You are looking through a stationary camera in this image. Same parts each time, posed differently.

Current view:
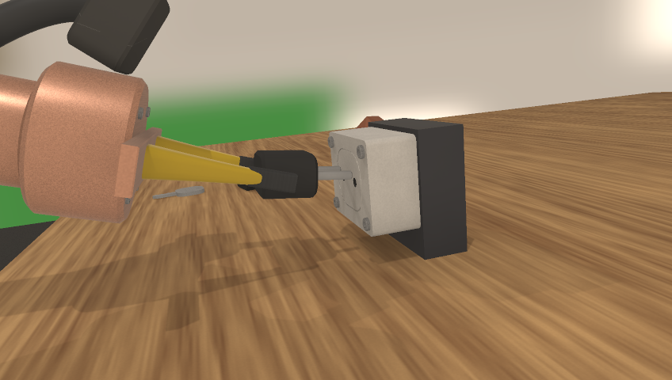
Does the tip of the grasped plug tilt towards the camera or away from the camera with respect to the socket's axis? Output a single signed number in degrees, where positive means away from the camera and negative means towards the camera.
1
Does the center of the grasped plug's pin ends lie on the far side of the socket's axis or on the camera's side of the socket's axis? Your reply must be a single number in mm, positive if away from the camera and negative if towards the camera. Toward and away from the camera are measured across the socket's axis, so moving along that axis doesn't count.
-1.0
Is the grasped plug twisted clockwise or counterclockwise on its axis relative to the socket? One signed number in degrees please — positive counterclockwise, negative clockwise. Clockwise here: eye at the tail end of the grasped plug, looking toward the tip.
1
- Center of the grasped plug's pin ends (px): (345, 172)
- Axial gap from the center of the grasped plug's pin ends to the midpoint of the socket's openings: 1.6 mm

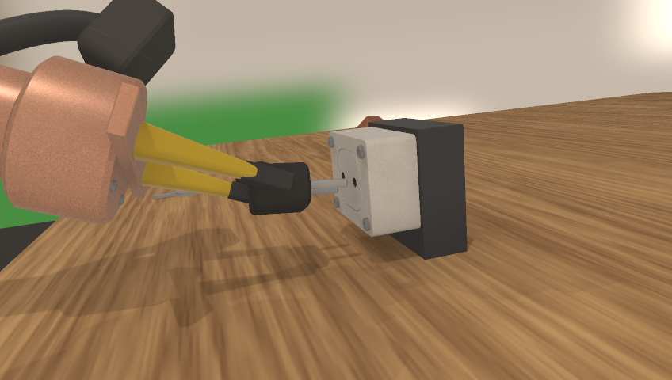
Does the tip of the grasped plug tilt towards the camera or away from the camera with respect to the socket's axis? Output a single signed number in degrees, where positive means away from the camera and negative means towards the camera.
-1
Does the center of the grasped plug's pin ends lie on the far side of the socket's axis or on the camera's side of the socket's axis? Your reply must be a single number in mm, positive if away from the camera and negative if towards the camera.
-9.0
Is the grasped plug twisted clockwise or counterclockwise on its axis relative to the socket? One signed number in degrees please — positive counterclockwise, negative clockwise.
20
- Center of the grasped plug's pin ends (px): (341, 186)
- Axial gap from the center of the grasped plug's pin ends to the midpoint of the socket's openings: 6.8 mm

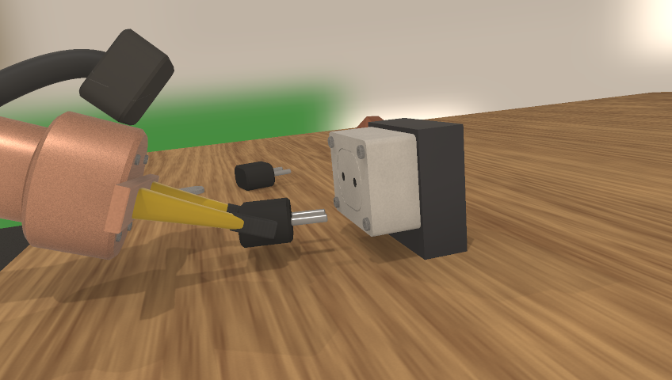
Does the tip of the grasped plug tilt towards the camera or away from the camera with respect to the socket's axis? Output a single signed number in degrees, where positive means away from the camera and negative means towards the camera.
-11
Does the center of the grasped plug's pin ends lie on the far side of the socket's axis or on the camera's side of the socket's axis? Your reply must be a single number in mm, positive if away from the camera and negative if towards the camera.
12.8
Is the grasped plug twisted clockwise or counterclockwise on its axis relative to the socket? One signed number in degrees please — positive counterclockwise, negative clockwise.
7
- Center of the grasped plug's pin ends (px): (326, 214)
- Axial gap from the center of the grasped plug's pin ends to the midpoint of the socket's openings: 11.7 mm

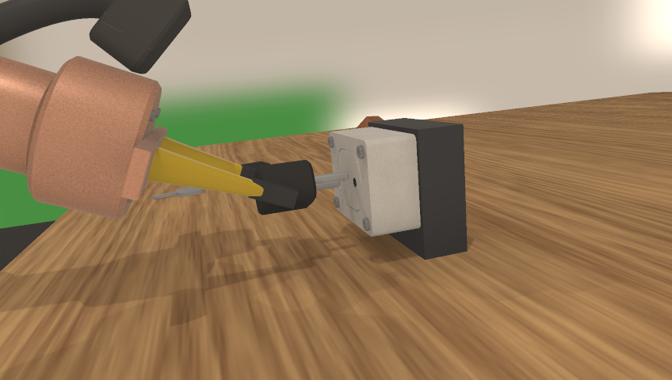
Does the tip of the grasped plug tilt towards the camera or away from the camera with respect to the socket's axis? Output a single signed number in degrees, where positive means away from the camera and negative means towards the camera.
0
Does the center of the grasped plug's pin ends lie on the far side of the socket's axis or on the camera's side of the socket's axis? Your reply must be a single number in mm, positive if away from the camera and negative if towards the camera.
3.8
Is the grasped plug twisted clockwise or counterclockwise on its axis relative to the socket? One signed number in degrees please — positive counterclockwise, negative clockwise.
22
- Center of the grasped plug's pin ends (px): (343, 179)
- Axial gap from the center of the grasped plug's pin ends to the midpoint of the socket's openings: 1.9 mm

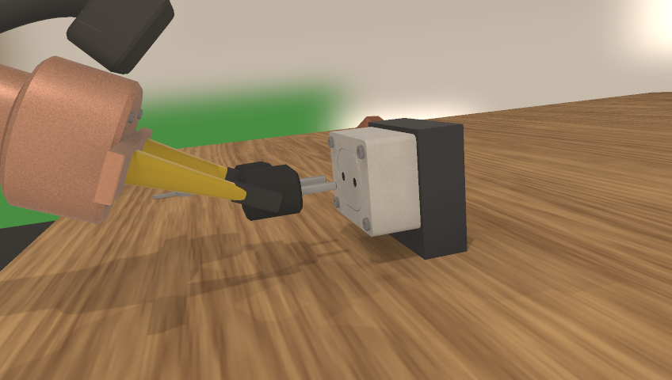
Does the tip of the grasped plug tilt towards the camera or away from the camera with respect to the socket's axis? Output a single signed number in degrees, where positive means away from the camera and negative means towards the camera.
0
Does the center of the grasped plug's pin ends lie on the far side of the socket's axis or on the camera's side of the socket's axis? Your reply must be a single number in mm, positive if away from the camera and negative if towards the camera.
0.0
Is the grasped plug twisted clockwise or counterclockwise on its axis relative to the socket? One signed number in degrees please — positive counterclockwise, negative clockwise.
0
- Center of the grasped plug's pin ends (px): (330, 182)
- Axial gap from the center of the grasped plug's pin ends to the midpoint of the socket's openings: 9.9 mm

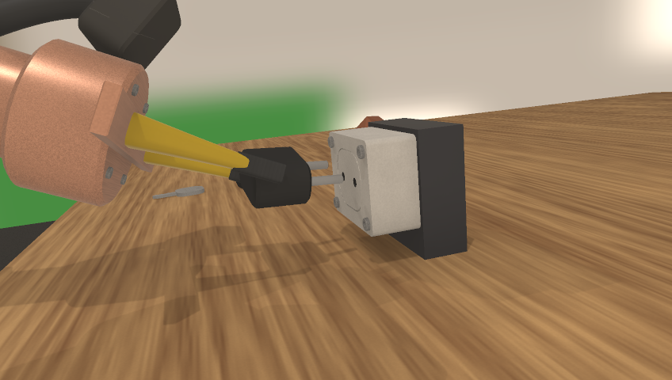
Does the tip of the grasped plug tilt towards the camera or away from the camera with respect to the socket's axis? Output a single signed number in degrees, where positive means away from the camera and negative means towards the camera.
8
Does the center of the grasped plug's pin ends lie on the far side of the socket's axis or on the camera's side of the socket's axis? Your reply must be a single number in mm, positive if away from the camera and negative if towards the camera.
-1.9
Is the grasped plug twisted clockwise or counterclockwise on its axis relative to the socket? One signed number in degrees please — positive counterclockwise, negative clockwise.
-14
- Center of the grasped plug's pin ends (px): (334, 171)
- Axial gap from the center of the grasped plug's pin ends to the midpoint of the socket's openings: 7.5 mm

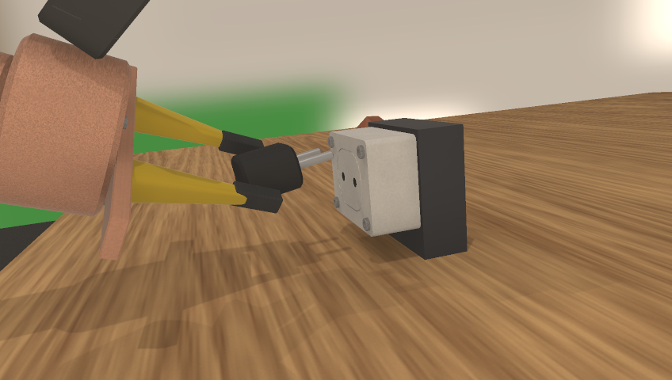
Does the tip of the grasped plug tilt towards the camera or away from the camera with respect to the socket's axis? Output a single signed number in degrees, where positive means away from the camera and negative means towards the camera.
2
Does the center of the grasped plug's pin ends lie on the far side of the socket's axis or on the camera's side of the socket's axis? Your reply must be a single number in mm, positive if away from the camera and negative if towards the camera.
-3.2
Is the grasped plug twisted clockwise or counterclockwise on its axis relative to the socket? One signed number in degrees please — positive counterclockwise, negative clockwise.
2
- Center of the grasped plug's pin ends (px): (326, 152)
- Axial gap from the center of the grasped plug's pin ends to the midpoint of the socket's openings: 10.9 mm

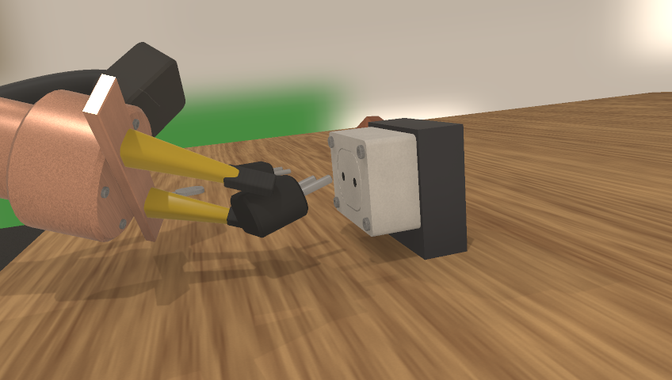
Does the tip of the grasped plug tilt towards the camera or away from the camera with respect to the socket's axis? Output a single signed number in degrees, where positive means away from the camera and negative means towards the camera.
10
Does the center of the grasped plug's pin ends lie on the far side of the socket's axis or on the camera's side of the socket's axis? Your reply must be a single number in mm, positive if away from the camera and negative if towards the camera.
0.8
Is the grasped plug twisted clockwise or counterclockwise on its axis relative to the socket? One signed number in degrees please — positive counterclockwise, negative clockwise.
7
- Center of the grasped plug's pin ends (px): (322, 178)
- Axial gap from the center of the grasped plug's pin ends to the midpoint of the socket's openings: 13.6 mm
